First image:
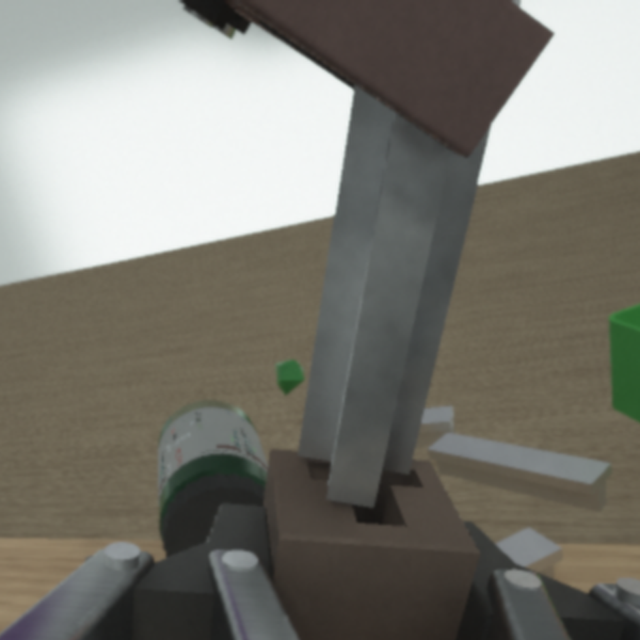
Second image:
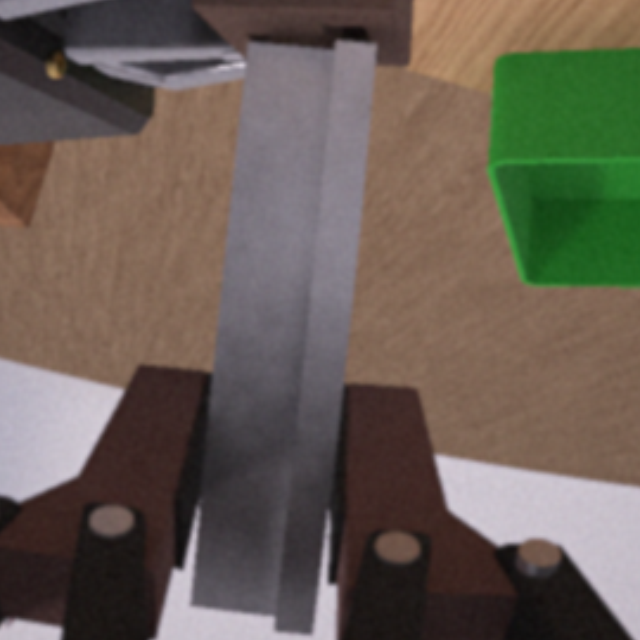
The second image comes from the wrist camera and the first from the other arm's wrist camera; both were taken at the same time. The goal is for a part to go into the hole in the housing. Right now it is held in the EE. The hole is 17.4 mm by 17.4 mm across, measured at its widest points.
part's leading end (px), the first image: [351, 474]
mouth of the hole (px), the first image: [370, 493]
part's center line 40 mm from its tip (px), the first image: [408, 187]
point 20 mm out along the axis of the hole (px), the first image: [396, 365]
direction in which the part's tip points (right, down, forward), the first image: [-0.09, 0.88, 0.46]
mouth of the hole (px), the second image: [311, 42]
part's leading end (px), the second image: [311, 53]
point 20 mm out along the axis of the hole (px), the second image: [299, 183]
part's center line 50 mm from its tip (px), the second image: [273, 420]
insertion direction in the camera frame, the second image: [0.09, -0.99, 0.08]
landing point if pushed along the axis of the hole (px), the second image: [312, 36]
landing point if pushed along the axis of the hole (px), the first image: [349, 489]
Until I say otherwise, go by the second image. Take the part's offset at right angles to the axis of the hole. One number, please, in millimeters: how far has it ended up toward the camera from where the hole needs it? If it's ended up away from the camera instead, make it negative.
+3 mm
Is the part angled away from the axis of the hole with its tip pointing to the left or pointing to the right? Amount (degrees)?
right, 1°
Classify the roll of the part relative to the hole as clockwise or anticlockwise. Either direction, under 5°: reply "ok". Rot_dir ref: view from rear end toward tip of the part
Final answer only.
clockwise
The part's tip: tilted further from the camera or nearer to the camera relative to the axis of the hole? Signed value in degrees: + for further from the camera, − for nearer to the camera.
-1
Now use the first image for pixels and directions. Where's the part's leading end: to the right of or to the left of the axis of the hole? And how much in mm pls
left, 3 mm
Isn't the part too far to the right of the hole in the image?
No
